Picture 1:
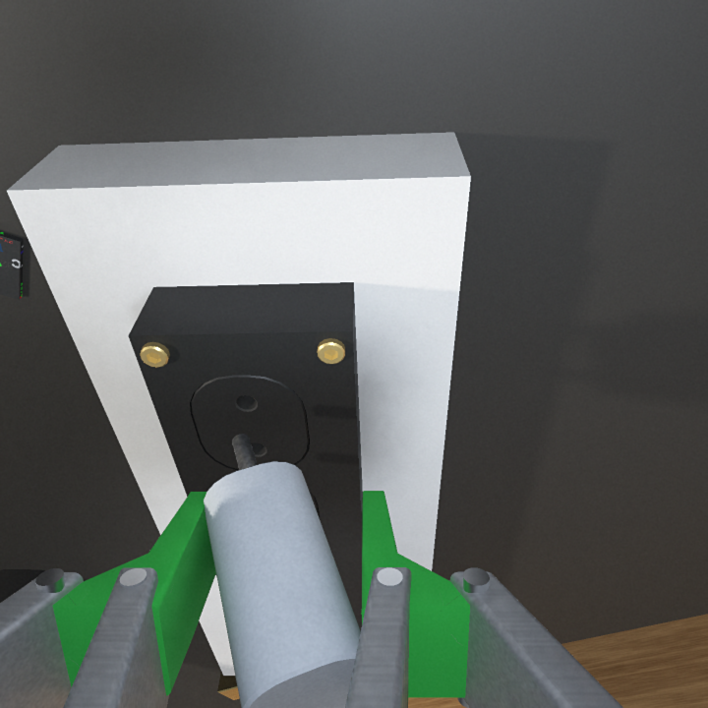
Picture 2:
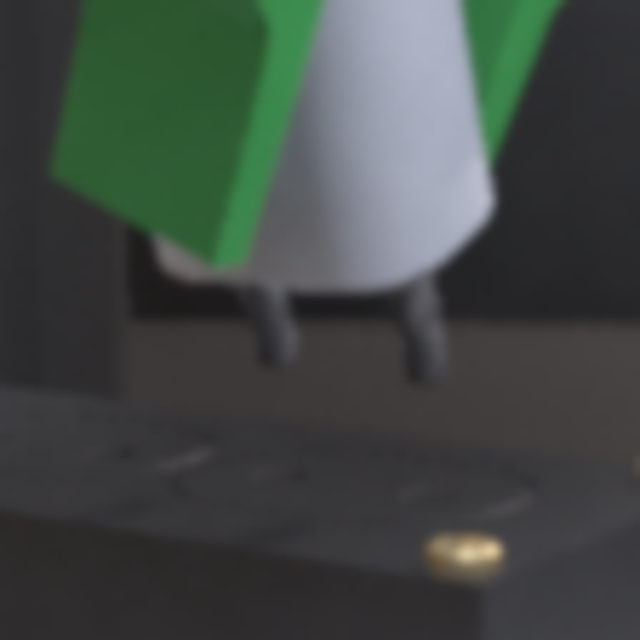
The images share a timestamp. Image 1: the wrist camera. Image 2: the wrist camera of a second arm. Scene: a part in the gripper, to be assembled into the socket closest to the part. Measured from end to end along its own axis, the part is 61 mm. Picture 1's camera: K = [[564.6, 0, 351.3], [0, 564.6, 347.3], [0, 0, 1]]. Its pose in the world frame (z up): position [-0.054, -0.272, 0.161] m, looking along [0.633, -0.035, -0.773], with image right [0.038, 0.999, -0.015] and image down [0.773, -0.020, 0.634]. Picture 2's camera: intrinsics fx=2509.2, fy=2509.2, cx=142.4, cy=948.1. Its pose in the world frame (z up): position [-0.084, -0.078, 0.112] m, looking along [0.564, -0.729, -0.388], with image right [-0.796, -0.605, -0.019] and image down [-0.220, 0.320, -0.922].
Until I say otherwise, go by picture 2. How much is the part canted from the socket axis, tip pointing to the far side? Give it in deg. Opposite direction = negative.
17.6

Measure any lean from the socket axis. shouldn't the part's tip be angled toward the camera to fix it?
yes

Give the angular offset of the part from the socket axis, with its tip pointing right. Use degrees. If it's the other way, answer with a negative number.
11.3
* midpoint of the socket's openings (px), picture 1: (251, 427)
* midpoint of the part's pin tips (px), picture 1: (245, 462)
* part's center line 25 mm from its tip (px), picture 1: (267, 542)
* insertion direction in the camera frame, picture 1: [0.01, -0.63, 0.77]
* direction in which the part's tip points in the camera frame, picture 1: [-0.34, -0.59, 0.73]
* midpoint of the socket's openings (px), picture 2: (352, 484)
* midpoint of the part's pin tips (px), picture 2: (352, 369)
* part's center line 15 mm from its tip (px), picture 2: (325, 239)
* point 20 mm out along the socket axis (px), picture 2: (355, 296)
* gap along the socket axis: 12.4 mm
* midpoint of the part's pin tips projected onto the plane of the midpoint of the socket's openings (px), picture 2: (350, 485)
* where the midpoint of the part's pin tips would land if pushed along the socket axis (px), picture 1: (253, 427)

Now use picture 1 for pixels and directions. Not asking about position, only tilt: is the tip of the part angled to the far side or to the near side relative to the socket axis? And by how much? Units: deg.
5.8° to the far side

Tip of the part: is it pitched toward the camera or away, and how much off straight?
Away, 5.8°
